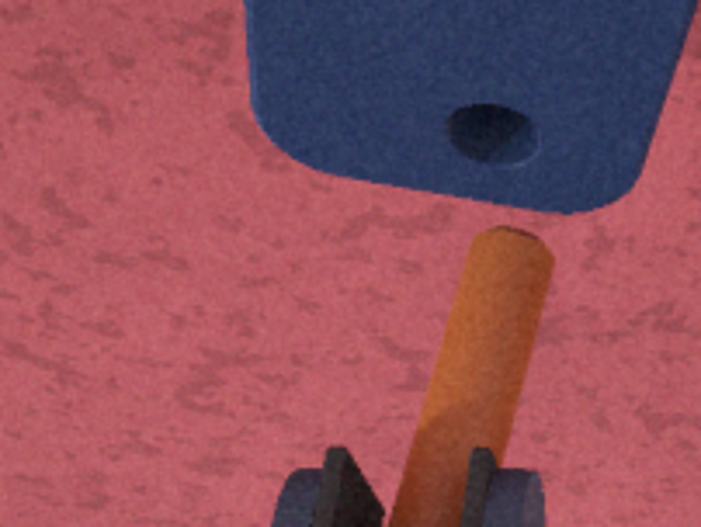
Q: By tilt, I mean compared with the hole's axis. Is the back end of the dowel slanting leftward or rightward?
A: It slants leftward.

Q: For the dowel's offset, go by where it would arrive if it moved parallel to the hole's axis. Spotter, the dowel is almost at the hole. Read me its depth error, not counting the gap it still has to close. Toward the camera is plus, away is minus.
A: -4.9 mm

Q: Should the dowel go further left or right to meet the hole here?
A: left

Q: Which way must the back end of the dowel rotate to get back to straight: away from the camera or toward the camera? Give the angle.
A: Toward the camera, 11°
